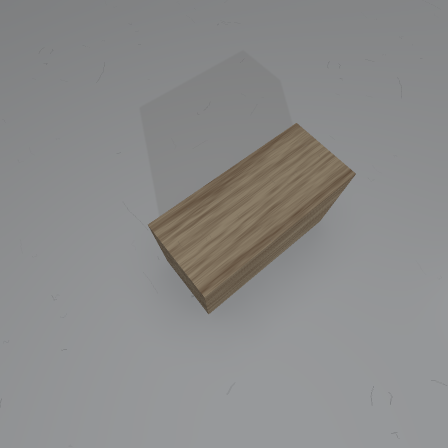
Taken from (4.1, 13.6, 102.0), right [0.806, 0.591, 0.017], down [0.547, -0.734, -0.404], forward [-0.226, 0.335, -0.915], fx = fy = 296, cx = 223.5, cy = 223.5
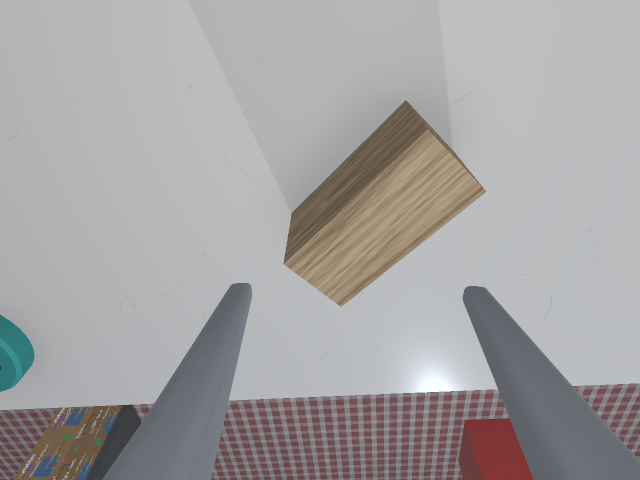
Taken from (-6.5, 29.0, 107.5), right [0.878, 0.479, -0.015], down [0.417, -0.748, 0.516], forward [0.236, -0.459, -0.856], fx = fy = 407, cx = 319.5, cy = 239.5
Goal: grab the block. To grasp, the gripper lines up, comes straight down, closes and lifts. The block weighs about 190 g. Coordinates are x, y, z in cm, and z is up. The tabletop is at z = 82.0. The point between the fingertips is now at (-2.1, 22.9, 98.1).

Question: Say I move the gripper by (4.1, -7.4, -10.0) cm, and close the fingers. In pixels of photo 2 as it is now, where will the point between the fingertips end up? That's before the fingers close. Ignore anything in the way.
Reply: (341, 299)

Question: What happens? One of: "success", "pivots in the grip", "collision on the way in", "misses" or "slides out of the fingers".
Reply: slides out of the fingers

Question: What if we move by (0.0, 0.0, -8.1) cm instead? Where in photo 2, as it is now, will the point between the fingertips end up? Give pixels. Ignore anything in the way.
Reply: (346, 183)

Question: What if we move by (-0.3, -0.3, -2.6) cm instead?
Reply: (340, 247)

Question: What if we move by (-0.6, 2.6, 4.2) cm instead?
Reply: (423, 328)

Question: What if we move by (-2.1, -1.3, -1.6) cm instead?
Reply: (278, 265)
